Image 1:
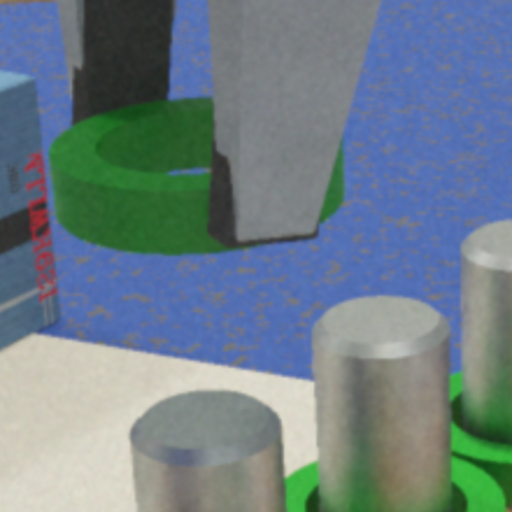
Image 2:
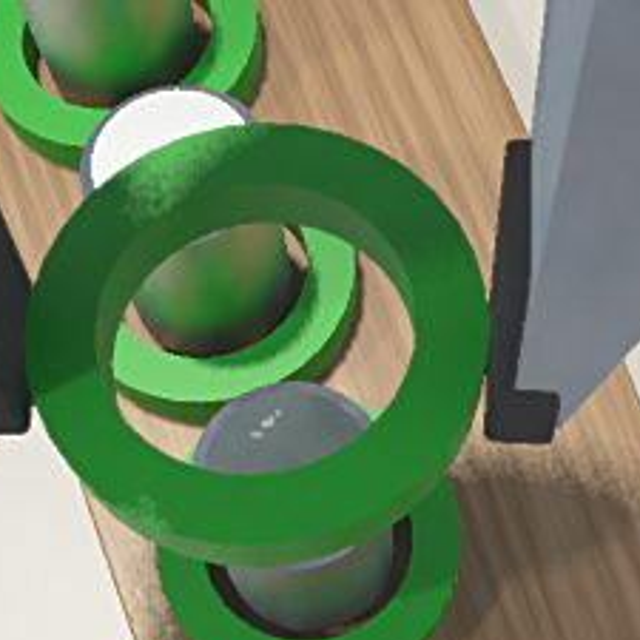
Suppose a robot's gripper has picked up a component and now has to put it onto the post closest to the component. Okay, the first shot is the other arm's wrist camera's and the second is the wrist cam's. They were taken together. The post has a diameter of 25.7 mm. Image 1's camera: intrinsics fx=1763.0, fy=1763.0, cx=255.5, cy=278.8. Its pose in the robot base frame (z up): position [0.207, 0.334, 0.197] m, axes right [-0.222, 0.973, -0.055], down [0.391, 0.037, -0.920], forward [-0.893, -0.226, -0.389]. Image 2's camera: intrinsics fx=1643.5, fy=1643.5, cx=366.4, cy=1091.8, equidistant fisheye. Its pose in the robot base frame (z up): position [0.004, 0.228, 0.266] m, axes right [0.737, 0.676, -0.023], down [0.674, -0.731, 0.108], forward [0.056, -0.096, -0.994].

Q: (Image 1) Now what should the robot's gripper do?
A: It's lined up and straight, so slide it straight on.
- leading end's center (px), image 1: [200, 201]
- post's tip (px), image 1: [204, 418]
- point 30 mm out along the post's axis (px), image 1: [192, 252]
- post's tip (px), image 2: [288, 470]
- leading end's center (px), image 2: [263, 357]
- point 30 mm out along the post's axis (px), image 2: [269, 399]
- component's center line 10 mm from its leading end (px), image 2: [254, 325]
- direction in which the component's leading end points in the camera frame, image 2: [0.03, -0.11, 0.99]
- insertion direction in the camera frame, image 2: [0.02, -0.11, 0.99]
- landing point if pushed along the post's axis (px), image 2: [288, 454]
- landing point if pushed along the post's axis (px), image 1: [215, 414]

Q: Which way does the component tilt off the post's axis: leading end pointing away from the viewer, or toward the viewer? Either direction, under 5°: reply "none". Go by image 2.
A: none
